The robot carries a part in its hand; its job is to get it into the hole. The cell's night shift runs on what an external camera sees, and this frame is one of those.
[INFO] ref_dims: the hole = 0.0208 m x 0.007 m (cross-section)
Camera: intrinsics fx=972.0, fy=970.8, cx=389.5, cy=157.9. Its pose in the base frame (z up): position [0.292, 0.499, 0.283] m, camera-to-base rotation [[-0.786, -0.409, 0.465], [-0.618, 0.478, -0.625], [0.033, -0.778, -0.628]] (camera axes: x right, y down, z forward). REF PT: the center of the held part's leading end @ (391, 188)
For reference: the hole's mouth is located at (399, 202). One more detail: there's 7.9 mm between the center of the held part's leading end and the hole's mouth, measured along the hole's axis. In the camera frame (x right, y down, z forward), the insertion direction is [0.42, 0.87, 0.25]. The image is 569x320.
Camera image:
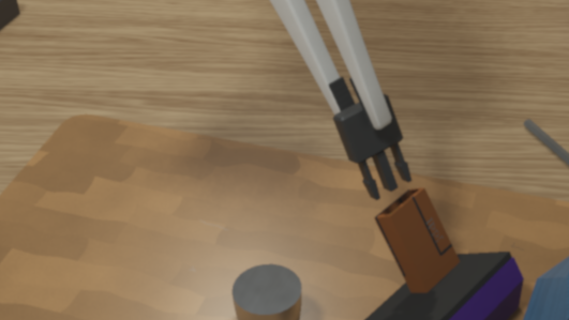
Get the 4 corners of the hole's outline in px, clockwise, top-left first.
(378, 215), (408, 190), (419, 189), (389, 214)
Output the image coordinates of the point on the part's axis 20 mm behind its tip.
(375, 147)
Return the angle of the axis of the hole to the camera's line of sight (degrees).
73
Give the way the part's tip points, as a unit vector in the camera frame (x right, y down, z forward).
[0.32, 0.87, 0.37]
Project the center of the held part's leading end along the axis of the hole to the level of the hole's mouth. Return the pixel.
(399, 205)
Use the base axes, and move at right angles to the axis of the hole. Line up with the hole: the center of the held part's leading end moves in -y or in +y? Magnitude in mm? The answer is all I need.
3 mm -y
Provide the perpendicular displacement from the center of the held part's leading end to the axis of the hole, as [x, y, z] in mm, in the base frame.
[2.2, -2.9, -1.6]
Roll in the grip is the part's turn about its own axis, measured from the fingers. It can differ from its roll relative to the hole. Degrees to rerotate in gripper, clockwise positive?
-18°
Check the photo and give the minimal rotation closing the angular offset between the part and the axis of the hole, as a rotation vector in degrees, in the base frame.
[1, 9, 0]
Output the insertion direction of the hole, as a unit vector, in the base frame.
[-0.57, 0.00, -0.82]
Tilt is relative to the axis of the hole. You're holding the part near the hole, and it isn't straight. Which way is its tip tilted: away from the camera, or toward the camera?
away
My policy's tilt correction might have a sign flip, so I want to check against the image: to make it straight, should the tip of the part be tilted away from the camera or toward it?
The tip should be tilted toward the camera.
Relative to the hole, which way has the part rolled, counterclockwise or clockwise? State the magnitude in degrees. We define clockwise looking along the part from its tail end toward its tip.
20° clockwise
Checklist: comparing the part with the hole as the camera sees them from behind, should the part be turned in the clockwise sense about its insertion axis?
No
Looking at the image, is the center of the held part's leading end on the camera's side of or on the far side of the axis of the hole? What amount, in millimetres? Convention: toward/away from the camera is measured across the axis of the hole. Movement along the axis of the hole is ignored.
4 mm to the camera's side
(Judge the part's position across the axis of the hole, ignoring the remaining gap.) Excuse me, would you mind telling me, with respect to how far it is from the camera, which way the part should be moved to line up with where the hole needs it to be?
Farther from the camera
